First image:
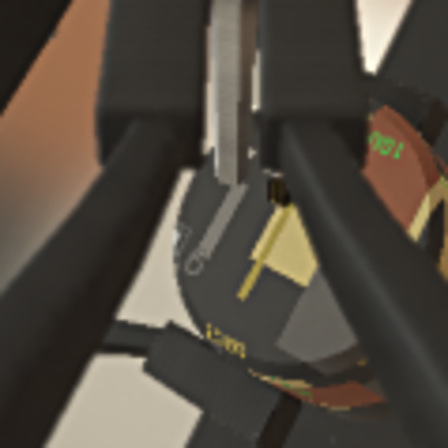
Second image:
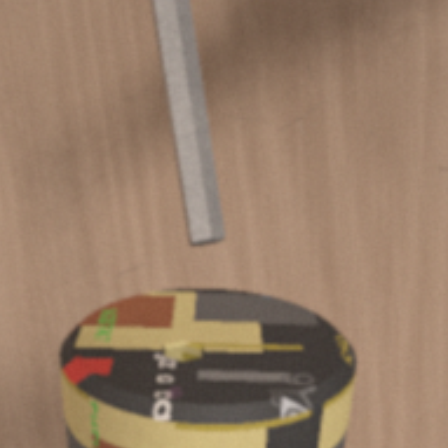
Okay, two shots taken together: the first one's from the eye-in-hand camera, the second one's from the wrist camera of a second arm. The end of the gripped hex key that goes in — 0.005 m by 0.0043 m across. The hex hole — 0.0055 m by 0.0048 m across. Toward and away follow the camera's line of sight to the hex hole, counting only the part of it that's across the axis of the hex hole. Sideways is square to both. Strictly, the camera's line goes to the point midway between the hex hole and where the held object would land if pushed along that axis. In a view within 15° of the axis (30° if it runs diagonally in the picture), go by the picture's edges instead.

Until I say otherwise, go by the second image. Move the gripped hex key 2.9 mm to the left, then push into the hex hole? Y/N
No. Tilt the gripped hex key's tail end 10.4 deg to the right and 23.8 deg toward the viewer, pivoting on its tip. Roll it 15.5 deg clockwise, as seen from its tail end. Then make that move, and guide it straight in.
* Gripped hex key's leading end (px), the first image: (232, 170)
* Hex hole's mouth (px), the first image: (285, 188)
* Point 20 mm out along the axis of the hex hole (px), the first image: (225, 138)
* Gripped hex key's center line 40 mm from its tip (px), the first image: (233, 46)
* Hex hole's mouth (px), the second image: (183, 350)
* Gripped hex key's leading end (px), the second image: (207, 243)
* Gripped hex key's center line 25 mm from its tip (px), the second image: (174, 31)
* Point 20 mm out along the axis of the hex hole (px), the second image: (184, 201)
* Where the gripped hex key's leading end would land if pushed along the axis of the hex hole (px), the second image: (204, 351)
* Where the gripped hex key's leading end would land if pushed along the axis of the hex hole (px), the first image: (276, 206)
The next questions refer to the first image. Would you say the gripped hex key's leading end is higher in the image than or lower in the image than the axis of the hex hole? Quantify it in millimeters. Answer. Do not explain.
Lower, 2.8 mm
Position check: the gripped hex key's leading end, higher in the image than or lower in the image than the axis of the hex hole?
Lower
